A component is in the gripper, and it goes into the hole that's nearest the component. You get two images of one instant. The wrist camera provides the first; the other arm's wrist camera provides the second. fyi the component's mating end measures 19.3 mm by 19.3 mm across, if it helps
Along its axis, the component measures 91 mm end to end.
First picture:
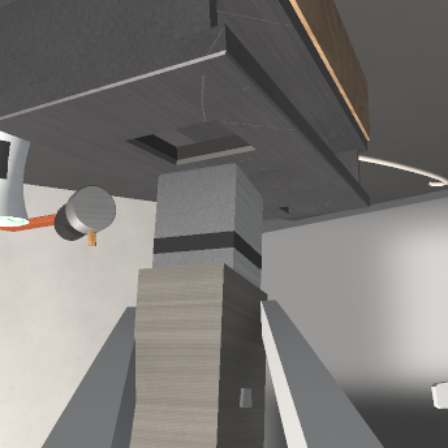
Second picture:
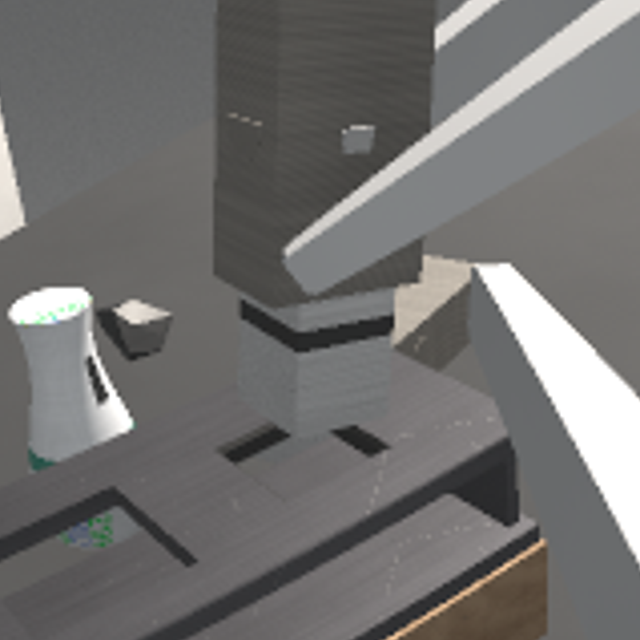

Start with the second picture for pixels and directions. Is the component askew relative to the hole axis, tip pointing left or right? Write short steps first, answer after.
Tip at (311, 408)
50 mm back along its center line: (322, 129)
If it were straight, that would be at (273, 141)
The difference has a component of 50.8 px right
At about 6.12 px/mm, that's 50.8 / 6.12 = 8.3 mm
Its rear end leans asin(8.3 / 50) = 10° that way, so its tip points left
So: left
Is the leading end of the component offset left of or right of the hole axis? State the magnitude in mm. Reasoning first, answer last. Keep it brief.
Tip at (311, 408), hole at (301, 448)
Gap along the axis ≈ 10.6 mm
Pushed straight in, it lands at (318, 458)
Its miss has a component of 15.5 px right
Scale that way ≈ 5.43 px/mm
Offset = 15.5 / 5.43 = 2.9 mm
So: right, 2.9 mm
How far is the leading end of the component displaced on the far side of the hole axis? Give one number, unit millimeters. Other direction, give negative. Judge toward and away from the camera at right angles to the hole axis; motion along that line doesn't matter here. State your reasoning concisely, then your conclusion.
The second picture: tip at (311, 408), hole at (301, 448)
The first picture: tip at (213, 185), hole at (193, 145)
Let g be the gap along the axis, d the offset away from the second picture's camera, and s the offset to the right in the second picture
s ≈ 2.9 mm
In the second picture it looks 6.7 mm out along the axis: 0.84 g + 0.54 d = 6.7
In the first picture it looks 4.3 mm across the axis (right is positive): -1.0 d + 0.08 s = 4.3
Solving: g = 10.6 mm, d = -4.1 mm
So: -4.1
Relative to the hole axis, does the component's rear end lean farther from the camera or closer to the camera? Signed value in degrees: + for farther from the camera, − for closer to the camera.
6
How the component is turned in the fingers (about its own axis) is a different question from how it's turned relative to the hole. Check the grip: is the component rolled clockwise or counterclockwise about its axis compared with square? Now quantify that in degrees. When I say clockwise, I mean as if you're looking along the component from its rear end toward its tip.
counterclockwise, 24°
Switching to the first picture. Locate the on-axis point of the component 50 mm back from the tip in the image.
(203, 395)
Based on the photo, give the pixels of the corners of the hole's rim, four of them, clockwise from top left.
(130, 141), (213, 121), (251, 149), (177, 163)
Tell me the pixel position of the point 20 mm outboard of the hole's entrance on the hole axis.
(197, 226)
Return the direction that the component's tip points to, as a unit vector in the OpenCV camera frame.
[0.04, -0.98, 0.18]
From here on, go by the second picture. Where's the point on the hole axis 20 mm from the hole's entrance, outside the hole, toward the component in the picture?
(287, 354)
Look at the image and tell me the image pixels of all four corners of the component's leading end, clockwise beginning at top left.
(241, 399), (325, 381), (383, 417), (295, 439)
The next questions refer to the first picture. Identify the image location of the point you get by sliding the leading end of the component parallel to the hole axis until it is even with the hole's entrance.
(211, 141)
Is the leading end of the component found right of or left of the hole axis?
right
